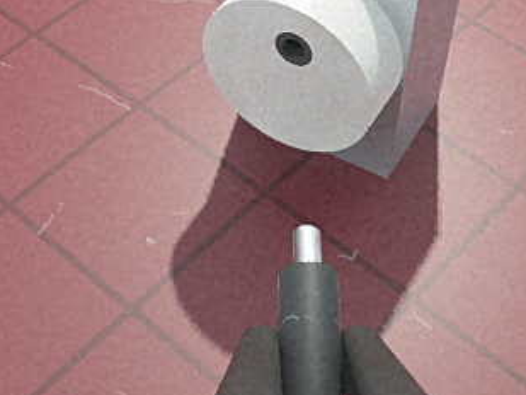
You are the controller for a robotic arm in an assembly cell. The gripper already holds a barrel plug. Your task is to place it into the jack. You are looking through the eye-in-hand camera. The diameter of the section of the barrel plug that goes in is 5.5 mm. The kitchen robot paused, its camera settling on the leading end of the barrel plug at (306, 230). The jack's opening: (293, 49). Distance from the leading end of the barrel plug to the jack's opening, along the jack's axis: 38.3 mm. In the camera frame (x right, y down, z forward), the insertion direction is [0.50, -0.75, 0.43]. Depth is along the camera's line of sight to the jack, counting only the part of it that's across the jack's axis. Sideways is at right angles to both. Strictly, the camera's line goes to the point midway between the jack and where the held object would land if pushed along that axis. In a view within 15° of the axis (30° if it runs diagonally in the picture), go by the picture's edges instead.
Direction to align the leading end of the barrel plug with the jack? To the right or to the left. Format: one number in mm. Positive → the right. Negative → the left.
-25.0
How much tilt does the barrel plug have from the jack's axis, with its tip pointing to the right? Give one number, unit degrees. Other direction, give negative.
-27.9
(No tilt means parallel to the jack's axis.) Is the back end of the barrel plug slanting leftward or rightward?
It slants rightward.
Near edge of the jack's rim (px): (298, 41)
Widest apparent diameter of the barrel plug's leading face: 19 px
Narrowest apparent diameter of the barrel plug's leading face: 11 px
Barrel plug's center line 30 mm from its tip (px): (310, 366)
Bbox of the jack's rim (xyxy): [282, 38, 305, 59]
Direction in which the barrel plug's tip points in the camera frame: [0.00, -0.87, 0.49]
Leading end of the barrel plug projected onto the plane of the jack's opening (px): (388, 110)
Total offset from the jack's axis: 25.1 mm
